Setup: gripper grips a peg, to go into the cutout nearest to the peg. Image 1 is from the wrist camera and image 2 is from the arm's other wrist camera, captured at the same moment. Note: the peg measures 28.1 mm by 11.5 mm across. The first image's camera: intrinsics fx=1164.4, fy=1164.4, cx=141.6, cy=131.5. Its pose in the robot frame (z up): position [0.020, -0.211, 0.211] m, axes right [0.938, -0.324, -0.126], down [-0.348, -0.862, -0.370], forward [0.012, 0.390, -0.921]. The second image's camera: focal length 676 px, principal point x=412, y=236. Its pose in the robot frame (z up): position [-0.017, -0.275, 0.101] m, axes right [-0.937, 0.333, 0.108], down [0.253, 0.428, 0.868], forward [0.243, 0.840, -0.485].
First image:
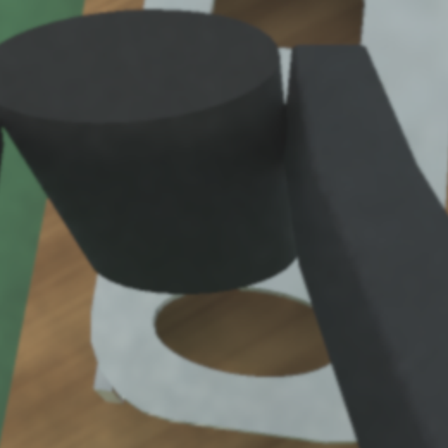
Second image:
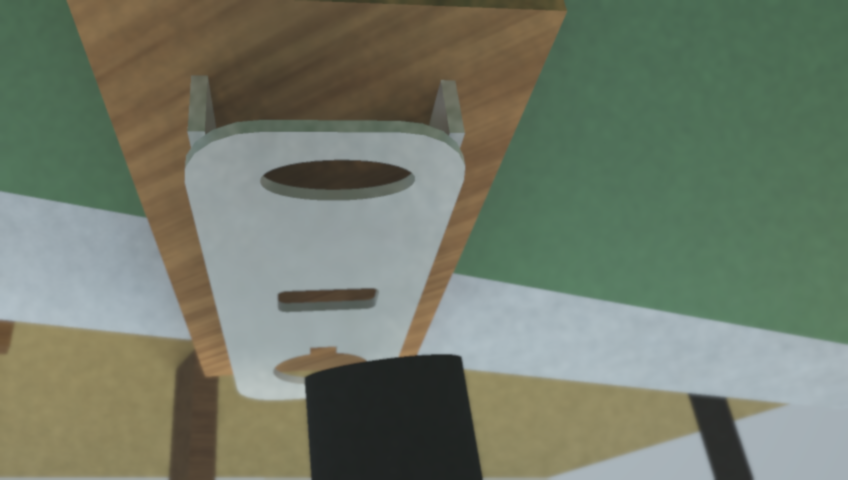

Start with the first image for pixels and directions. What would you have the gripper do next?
Swing the peg's tail end 2 deg toward the bottom of the picture, pivoting on its tip. Twist it 9 deg clockwise, as seen from its tail end. Move the peg 5 mm to the right and 2 mm toward the bottom of the picture. Then slide it straight in.
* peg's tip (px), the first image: x=192, y=252
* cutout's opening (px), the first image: x=247, y=330
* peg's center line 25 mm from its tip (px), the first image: x=167, y=183
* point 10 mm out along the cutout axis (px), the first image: x=244, y=316
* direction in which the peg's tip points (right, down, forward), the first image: [0.15, 0.41, 0.90]
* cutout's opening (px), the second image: x=339, y=181
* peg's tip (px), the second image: x=383, y=368
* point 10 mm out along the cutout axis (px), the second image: x=341, y=223
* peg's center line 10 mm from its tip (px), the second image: x=390, y=425
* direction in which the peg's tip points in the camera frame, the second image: [-0.14, -0.88, 0.45]
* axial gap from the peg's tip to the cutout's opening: 39 mm
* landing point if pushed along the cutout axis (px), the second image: x=366, y=184
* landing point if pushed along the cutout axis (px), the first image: x=213, y=318

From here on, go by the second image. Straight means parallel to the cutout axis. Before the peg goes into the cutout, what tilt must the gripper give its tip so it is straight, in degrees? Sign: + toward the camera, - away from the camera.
-2°

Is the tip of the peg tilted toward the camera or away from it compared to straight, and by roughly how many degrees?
Toward the camera, 2°

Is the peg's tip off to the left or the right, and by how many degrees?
The left, 2°
